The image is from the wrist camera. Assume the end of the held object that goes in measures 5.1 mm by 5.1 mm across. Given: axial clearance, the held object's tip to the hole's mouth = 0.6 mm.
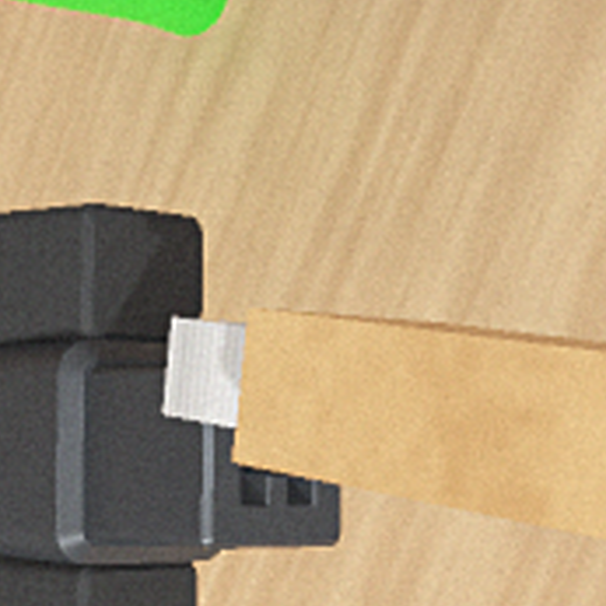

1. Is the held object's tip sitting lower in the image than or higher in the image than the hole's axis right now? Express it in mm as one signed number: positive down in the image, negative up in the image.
-4.8
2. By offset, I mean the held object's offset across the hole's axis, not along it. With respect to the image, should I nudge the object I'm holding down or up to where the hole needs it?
down
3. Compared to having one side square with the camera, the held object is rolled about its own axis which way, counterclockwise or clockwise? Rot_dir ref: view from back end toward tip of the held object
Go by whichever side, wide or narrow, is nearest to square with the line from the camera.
Counterclockwise
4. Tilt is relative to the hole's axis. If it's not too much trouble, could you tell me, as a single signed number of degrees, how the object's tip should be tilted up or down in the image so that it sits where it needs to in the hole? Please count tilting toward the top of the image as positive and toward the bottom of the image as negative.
-7°
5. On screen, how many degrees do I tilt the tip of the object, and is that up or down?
7°, down
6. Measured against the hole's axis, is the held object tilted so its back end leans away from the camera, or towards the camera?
Away
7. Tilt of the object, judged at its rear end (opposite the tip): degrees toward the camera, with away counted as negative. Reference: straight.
-4°
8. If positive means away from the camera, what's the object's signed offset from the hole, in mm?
-6.0 mm
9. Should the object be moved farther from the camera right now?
Yes
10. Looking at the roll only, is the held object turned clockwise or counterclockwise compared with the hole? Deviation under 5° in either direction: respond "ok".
ok
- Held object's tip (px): (201, 367)
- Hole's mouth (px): (279, 456)
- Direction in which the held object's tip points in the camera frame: [-0.66, -0.17, 0.73]
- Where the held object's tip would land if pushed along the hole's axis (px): (193, 367)
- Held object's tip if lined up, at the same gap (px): (286, 456)
